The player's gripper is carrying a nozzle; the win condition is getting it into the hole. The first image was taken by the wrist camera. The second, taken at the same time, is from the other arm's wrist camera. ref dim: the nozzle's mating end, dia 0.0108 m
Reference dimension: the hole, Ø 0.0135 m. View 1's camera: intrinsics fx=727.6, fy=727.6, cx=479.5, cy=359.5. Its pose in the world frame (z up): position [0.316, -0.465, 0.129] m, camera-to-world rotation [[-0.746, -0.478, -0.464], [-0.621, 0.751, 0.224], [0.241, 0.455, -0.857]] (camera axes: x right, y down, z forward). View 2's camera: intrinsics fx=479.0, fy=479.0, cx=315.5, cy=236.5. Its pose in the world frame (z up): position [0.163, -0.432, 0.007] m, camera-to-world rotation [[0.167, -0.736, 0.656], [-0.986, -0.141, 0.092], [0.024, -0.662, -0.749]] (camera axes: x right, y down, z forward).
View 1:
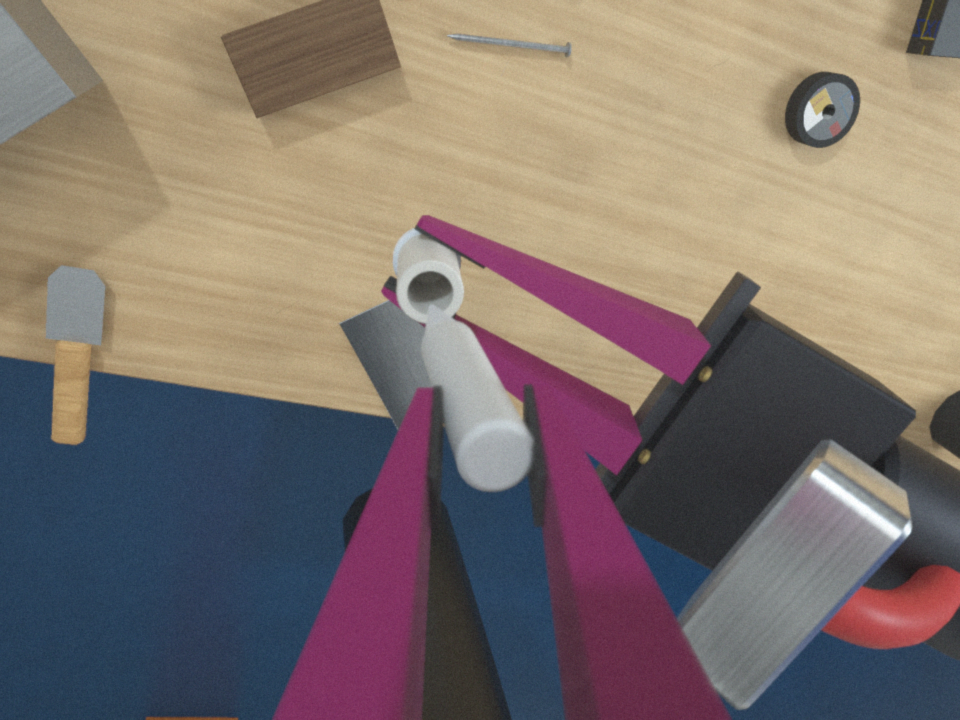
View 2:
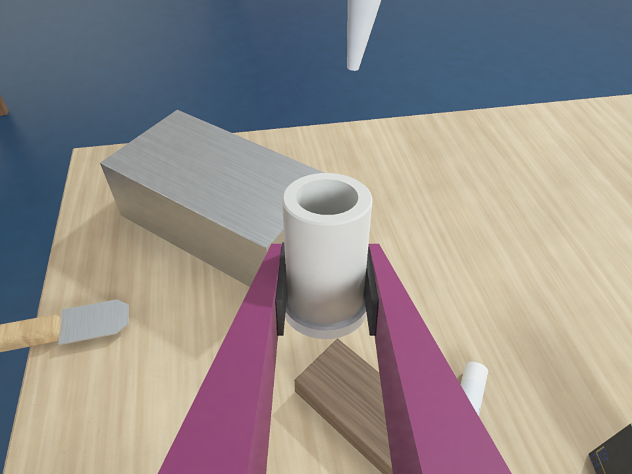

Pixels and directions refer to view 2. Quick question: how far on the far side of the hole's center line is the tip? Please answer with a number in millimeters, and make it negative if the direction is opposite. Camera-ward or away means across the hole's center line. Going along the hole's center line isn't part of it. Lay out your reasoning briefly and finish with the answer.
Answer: View 2: tip at x=352, y=68, hole at x=327, y=196
View 1: tip at x=432, y=308, hole at x=430, y=293
Let g be the gap along the axis, d the offset away from view 2's camera, and s the offset to the right in view 2
s ≈ 4.2 mm
In view 2 it looks 23.7 mm out along the axis: 0.82 g + 0.57 d - 0.01 s = 23.7
In view 1 it looks 0.0 mm across the axis (right is positive): -0.8 d + 0.6 s = 0.0
Solving: g = 26.8 mm, d = 3.2 mm
Answer: +3.2
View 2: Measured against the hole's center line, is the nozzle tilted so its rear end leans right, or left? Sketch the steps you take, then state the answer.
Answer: Tip at x=352, y=68
10 mm back along its center line: x=362, y=11
If it were straight, that would be at x=355, y=10
The difference has a component of 6.5 px right
At about 5.84 px/mm, that's 6.5 / 5.84 = 1.1 mm
Its rear end leans asin(1.1 / 10) = 6° that way, so its tip points left
Answer: Right
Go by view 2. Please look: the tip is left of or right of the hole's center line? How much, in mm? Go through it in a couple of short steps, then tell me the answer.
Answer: Tip at x=352, y=68, hole at x=327, y=196
Gap along the axis ≈ 26.7 mm
Pushed straight in, it lands at x=346, y=188
Its miss has a component of 19.5 px right
Scale that way ≈ 4.58 px/mm
Offset = 19.5 / 4.58 = 4.3 mm
Answer: Right, 4.3 mm
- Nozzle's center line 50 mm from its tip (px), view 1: x=463, y=380
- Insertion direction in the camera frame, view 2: [0.00, 0.77, 0.64]
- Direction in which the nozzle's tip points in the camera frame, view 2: [-0.11, 0.74, 0.66]
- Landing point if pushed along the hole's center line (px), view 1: x=428, y=275
